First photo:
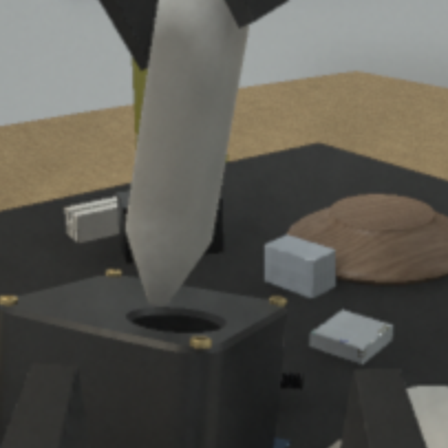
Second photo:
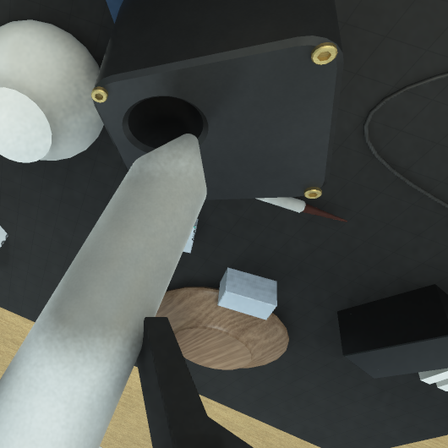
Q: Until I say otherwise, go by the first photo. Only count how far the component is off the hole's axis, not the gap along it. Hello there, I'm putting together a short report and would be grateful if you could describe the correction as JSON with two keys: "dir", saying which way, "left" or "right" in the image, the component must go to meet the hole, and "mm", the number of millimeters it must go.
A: {"dir": "right", "mm": 6.4}

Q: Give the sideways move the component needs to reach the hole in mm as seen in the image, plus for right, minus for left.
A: +6.4 mm

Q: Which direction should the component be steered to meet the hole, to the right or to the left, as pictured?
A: It should be steered to the right.

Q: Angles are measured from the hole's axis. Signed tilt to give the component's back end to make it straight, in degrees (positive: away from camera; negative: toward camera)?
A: +15°

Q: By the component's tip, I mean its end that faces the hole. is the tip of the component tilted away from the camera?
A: yes

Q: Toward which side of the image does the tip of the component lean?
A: Left

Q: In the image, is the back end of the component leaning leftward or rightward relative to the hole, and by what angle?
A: Rightward, 5°

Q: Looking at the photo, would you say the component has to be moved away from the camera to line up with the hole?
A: No
